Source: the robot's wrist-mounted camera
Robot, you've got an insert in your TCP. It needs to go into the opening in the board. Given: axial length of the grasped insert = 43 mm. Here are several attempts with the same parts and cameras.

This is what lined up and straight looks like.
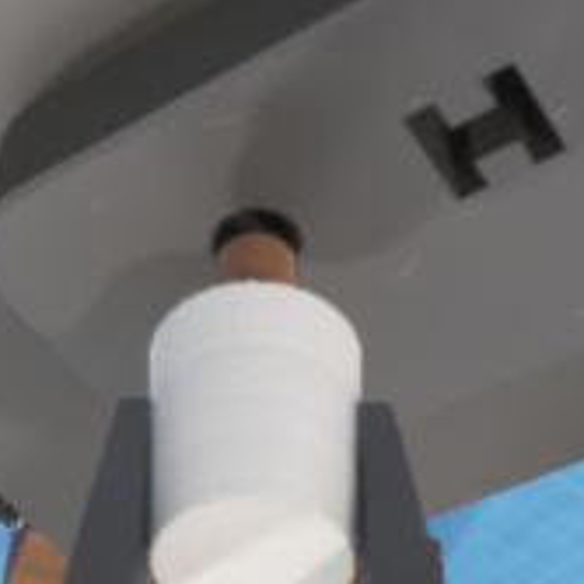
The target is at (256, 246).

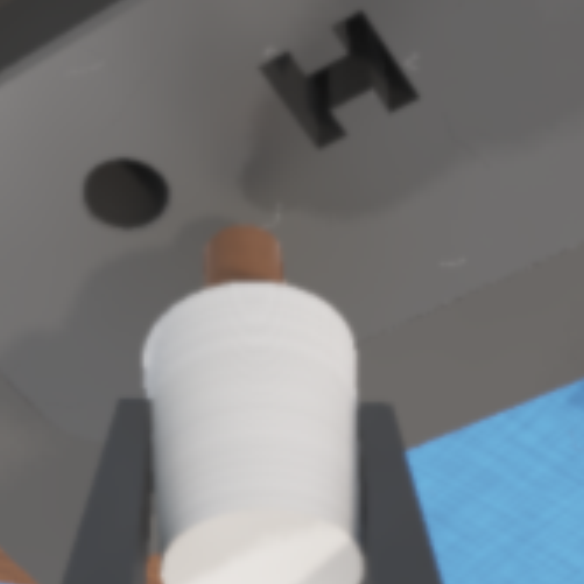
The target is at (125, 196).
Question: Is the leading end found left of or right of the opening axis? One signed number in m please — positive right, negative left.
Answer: 0.0136
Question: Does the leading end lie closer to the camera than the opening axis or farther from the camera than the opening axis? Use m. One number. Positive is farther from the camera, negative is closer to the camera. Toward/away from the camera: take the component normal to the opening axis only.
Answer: 0.0004

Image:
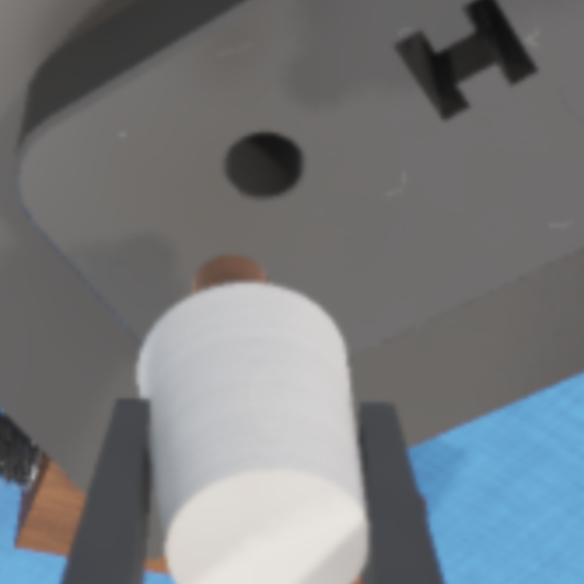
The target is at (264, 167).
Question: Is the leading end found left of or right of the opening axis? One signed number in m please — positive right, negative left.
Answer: -0.0045
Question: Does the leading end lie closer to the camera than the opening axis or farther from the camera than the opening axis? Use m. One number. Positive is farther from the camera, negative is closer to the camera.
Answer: -0.0013

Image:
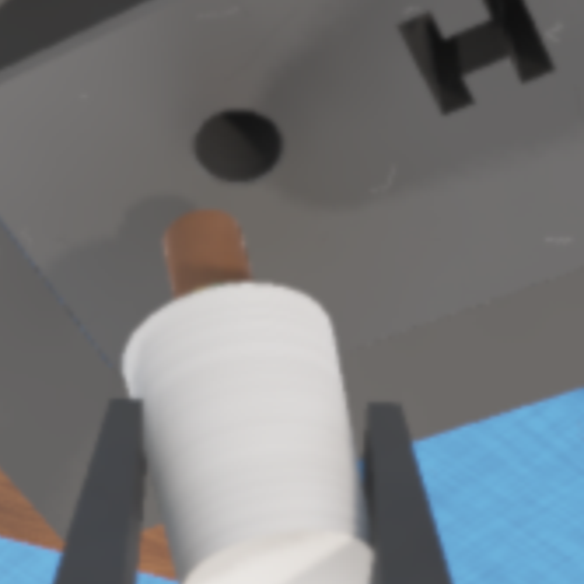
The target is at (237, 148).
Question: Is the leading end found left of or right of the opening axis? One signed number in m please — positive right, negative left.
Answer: -0.0036
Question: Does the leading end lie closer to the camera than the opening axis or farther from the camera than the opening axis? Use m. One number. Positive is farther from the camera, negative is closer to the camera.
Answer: 0.0045

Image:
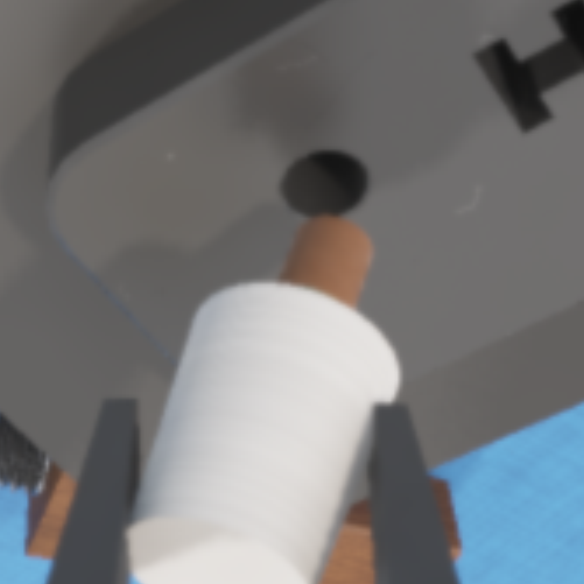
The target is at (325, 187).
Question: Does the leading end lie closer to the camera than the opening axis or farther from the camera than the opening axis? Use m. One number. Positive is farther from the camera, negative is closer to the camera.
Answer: -0.0014

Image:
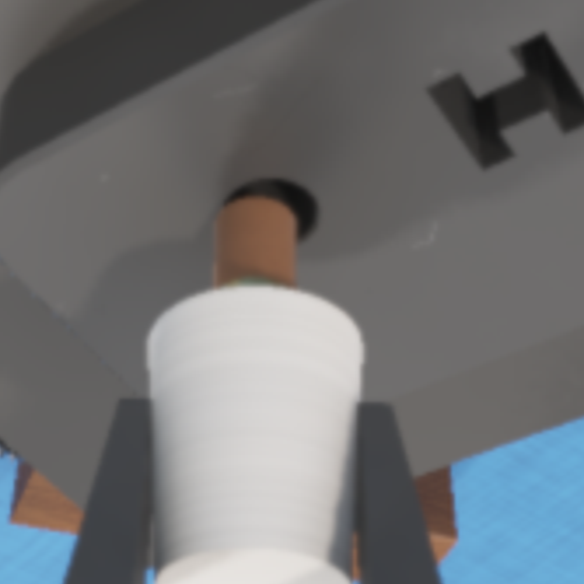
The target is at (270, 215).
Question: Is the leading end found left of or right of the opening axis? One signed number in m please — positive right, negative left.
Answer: -0.0017
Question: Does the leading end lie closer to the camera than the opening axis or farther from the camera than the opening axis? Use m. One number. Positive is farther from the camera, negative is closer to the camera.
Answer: 0.0002

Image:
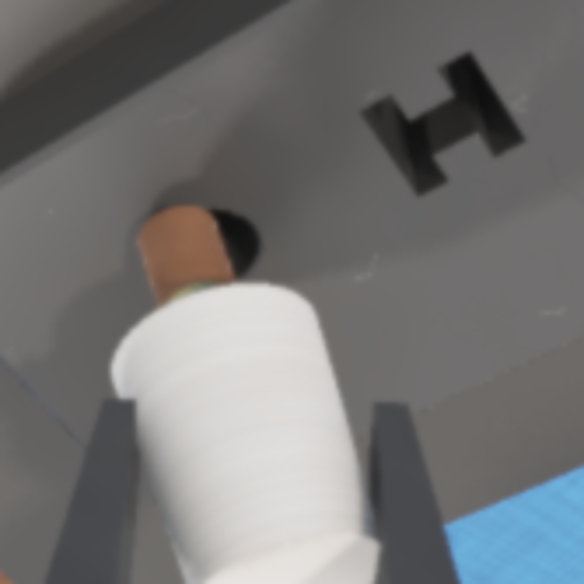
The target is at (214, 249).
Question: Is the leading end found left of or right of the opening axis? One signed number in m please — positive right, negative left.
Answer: -0.0043
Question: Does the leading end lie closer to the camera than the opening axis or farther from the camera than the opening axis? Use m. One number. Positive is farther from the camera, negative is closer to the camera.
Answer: -0.0035

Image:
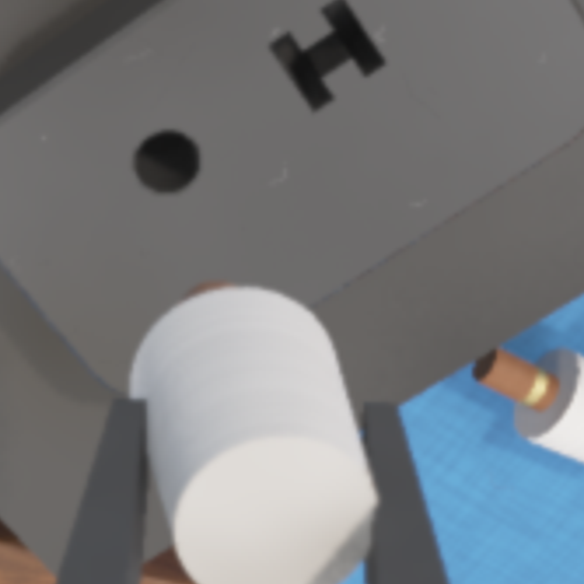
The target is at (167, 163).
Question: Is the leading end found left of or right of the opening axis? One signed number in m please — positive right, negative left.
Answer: 0.0012
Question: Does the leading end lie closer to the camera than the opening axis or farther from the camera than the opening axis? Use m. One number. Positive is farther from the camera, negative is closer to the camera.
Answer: -0.0041
